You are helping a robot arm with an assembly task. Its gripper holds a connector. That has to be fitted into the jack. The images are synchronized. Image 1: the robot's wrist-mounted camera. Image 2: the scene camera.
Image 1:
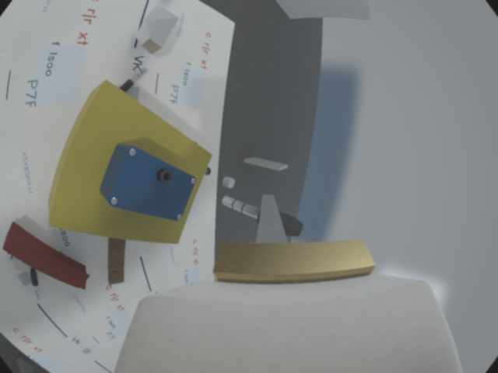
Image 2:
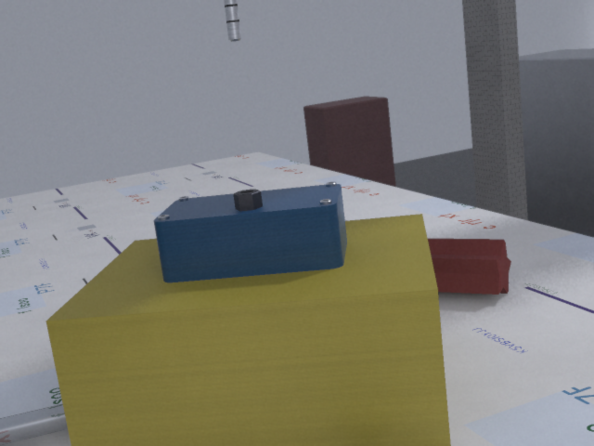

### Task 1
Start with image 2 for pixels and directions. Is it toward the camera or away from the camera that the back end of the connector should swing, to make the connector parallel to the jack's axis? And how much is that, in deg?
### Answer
toward, 1 deg

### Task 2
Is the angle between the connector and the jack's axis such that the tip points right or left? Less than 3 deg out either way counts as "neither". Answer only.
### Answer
neither

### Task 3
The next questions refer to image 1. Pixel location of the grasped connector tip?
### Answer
(224, 199)

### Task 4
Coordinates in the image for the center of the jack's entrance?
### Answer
(166, 176)

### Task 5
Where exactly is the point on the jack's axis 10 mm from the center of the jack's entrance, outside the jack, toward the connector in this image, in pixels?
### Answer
(172, 179)

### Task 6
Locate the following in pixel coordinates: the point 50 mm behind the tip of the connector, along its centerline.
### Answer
(292, 227)

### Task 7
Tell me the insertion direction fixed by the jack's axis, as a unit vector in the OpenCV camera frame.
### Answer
[-0.84, -0.26, 0.48]

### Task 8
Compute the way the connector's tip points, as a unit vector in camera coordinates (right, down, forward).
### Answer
[-0.83, -0.28, 0.49]

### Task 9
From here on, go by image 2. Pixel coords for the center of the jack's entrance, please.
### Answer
(246, 191)

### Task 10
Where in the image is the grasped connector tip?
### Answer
(235, 41)

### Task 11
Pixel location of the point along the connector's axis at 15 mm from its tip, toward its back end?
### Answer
(231, 9)

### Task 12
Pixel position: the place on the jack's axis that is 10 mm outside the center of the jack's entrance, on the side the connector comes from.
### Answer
(244, 172)

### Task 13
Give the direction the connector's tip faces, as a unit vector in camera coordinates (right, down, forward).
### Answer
[0.10, 0.97, 0.21]

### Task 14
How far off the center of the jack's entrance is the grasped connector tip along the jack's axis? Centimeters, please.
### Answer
7.6 cm

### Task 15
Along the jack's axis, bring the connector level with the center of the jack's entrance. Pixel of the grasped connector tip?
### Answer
(255, 191)

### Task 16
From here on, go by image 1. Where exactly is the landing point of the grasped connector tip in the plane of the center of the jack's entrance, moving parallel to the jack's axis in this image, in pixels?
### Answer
(163, 175)
